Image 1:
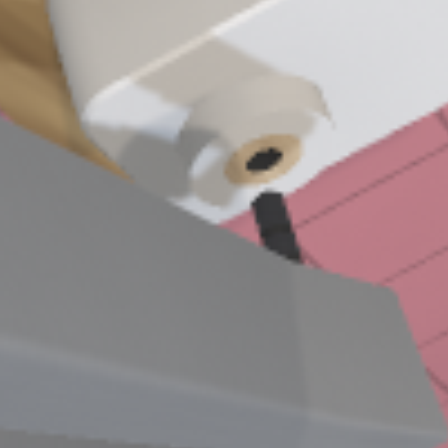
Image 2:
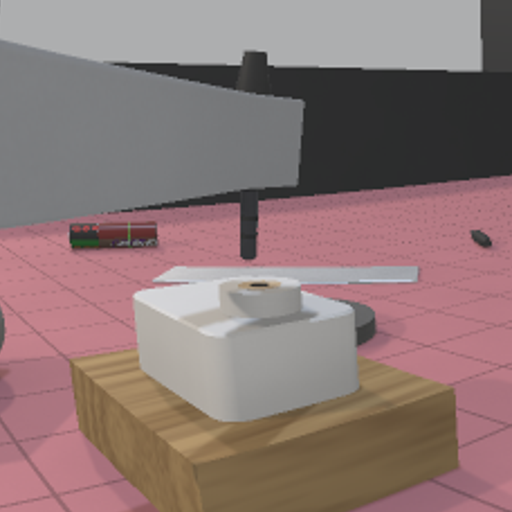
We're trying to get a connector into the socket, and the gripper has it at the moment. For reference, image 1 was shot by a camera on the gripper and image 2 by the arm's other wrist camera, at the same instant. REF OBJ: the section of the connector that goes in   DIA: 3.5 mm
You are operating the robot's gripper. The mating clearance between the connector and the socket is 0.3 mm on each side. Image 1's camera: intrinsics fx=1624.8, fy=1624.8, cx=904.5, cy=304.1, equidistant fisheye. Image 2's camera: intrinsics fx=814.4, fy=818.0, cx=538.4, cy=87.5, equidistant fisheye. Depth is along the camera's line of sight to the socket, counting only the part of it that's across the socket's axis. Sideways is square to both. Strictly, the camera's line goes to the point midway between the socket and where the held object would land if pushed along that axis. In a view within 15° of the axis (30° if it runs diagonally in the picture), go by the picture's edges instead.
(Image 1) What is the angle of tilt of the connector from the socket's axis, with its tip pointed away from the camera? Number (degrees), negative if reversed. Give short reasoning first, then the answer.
If it were straight, the connector would be seen about 59° from end-on
It's seen about 62° from end-on
Its tail end leans 62 - 59 = 3° farther from the camera, so its tip points closer to the camera
Final answer: -3
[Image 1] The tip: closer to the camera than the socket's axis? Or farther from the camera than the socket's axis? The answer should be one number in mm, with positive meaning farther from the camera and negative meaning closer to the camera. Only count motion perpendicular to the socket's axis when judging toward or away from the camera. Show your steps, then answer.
Image 1: tip at (266, 197), socket at (264, 160)
Image 2: tip at (248, 258), socket at (259, 284)
Let g be the gap along the axis, d the offset away from image 1's camera, and s the offset to the right in image 1
s ≈ -1.2 mm
In image 1 it looks 3.5 mm out along the axis: 0.85 g + 0.53 d = 3.5
In image 2 it looks -1.9 mm across the axis (right is positive): 0.96 d - 0.29 s = -1.9
Solving: g = 5.6 mm, d = -2.3 mm
Final answer: -2.3
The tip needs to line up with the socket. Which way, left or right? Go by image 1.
Right
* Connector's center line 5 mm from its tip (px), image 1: (278, 239)
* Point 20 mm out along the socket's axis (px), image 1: (326, 319)
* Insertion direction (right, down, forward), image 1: [-0.48, -0.83, 0.30]
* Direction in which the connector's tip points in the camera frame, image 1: [-0.41, -0.87, 0.28]
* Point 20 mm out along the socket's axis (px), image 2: (254, 184)
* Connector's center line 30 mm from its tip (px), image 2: (252, 104)
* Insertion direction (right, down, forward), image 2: [0.02, 1.00, -0.02]
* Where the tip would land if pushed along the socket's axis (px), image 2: (250, 287)
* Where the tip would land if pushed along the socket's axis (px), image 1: (249, 153)
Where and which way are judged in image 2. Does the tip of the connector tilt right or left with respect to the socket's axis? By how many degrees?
Left, 4°
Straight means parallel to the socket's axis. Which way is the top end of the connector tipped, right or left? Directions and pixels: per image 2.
It's tipped right.
